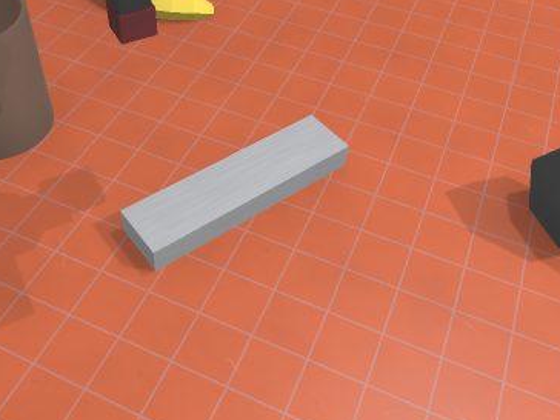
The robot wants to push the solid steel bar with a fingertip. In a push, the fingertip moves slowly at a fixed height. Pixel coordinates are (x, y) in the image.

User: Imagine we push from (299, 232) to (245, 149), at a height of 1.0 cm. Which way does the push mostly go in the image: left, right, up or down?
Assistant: up

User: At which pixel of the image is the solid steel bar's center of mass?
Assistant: (240, 186)

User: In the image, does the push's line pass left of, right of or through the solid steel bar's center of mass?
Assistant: Right of it

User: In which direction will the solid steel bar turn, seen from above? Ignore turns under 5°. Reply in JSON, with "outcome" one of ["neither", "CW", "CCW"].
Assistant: {"outcome": "CCW"}
